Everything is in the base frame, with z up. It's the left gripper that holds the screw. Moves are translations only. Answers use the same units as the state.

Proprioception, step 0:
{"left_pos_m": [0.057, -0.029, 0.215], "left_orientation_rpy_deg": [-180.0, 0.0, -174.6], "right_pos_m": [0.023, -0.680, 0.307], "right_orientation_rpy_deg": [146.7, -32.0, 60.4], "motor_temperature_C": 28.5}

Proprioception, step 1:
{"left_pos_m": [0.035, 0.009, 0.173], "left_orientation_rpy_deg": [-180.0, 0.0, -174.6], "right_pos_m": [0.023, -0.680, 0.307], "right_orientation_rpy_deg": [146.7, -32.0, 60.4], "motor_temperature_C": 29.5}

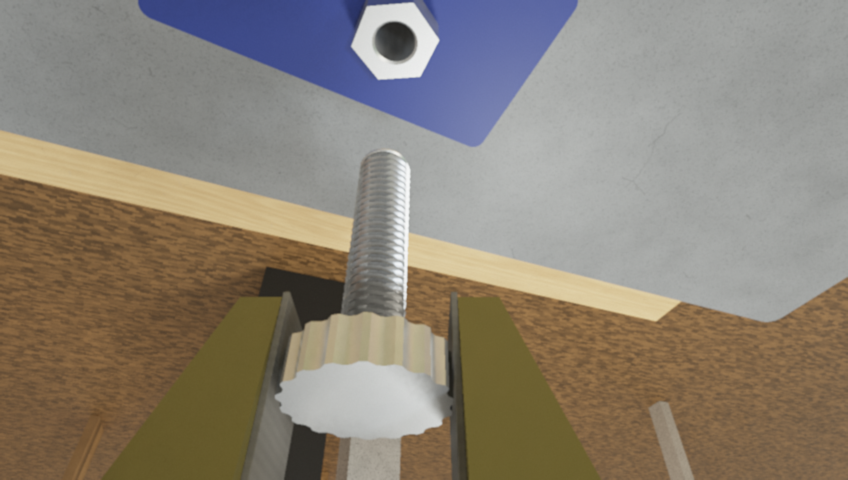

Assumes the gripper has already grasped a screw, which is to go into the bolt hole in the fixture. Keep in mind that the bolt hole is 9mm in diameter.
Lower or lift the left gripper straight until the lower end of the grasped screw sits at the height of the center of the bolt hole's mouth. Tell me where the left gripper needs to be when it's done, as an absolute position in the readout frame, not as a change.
[0.035, 0.009, 0.131]

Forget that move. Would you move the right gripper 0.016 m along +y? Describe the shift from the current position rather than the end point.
[0.000, 0.016, 0.000]

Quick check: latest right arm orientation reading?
[146.7, -32.0, 60.4]

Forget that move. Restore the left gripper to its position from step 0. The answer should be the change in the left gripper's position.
[0.022, -0.038, 0.042]
